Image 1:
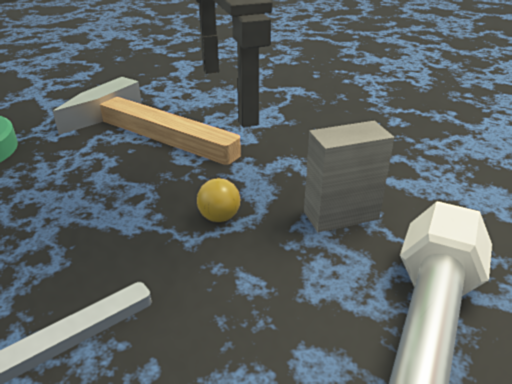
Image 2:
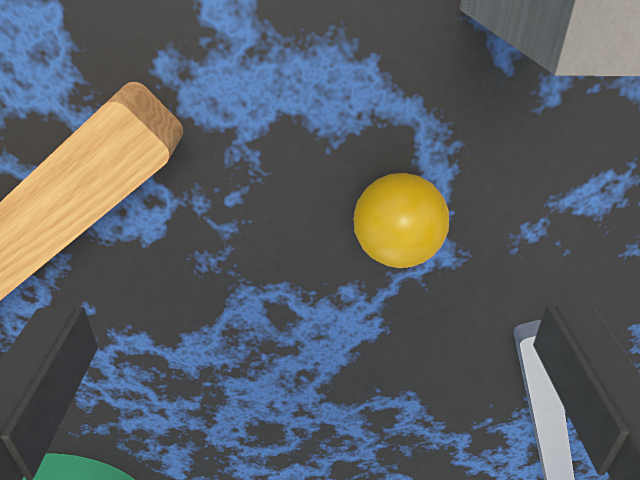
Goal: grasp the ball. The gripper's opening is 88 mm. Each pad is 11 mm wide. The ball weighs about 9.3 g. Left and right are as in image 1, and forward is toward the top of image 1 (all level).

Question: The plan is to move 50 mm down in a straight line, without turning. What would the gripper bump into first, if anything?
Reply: Nothing
